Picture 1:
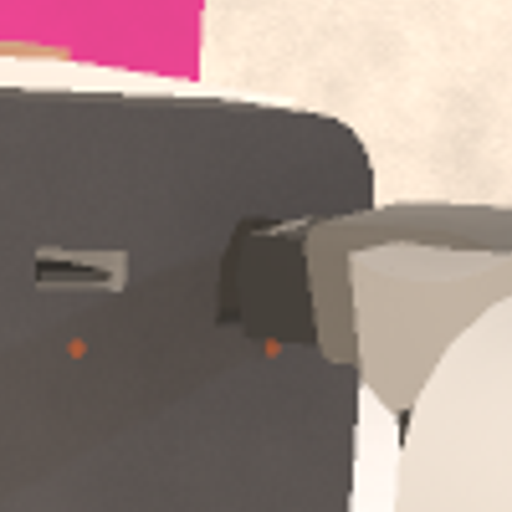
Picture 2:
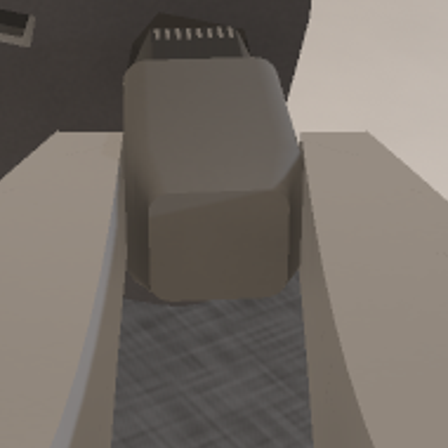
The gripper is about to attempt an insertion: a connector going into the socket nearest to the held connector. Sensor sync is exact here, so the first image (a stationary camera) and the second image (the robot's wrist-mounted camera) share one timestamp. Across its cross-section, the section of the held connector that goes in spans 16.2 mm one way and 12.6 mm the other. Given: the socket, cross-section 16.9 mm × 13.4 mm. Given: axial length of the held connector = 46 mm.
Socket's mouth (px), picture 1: (276, 272)
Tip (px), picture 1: (286, 274)
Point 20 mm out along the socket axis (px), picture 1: (371, 293)
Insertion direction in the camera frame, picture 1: [-0.69, -0.19, 0.70]
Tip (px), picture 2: (193, 70)
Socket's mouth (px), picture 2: (191, 64)
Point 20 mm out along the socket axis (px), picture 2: (188, 136)
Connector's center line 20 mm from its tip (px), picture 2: (202, 135)
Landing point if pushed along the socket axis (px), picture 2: (193, 64)
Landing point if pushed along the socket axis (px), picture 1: (278, 272)
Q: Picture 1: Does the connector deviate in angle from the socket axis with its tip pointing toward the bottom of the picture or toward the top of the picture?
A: Down
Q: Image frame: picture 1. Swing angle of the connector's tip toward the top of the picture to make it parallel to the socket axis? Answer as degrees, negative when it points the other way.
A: 5
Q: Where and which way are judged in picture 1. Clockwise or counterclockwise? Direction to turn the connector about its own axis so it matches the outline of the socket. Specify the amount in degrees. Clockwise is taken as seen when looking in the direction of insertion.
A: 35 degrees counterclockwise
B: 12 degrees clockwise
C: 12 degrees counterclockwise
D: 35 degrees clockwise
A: B
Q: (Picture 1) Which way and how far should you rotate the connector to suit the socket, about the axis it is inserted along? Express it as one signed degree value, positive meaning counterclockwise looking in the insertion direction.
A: -12°
